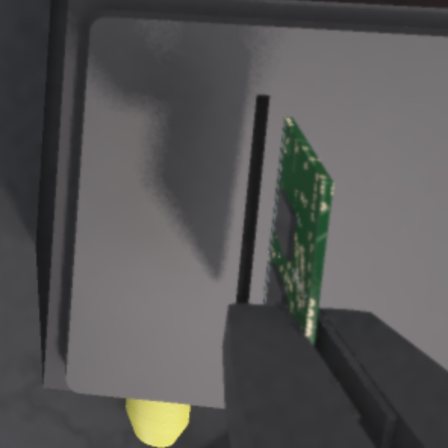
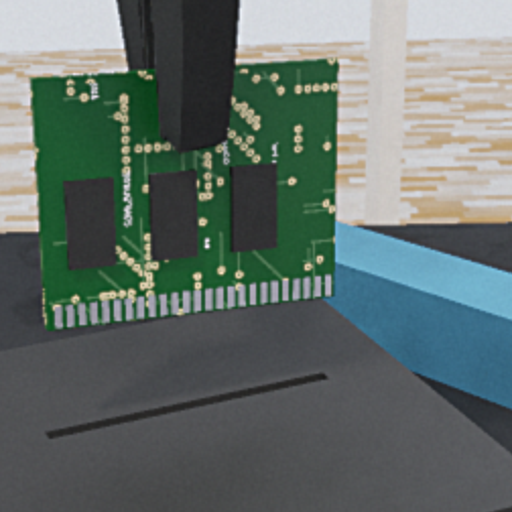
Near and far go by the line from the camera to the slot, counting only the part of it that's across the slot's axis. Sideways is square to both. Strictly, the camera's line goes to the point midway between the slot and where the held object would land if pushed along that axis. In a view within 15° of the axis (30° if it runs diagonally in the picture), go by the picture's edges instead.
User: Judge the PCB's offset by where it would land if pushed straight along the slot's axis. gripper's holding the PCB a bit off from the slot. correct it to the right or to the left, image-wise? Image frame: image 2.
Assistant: to the left

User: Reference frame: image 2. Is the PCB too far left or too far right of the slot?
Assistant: right

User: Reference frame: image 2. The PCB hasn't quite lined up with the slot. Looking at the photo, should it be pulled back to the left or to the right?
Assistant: It should be pulled back to the left.

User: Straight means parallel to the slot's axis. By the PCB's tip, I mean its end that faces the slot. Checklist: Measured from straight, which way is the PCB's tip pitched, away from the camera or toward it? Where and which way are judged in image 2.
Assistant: The tip is pitched 8° toward the camera.

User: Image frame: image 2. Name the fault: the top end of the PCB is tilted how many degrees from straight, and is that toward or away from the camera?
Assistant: 8 degrees away from the camera
